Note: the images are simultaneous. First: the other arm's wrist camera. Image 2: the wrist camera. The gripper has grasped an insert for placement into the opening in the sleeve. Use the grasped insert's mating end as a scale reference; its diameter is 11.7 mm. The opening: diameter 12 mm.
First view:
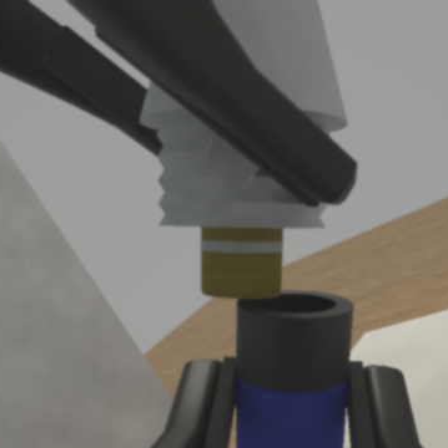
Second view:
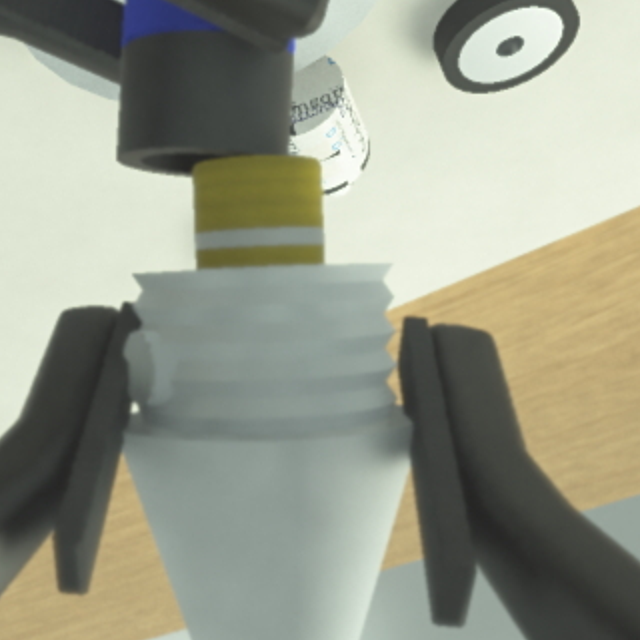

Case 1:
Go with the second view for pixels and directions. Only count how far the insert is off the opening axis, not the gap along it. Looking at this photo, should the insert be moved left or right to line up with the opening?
It should be moved left.
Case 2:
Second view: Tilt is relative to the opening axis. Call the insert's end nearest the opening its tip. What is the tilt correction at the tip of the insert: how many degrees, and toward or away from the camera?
3° away from the camera
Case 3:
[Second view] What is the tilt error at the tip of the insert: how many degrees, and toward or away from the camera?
3° toward the camera
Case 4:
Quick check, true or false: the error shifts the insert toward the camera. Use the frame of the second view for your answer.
True
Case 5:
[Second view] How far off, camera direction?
6 mm too close to the camera.
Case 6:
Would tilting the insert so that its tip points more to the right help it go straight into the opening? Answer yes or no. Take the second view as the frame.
yes
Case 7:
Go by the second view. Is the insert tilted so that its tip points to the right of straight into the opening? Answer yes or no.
no
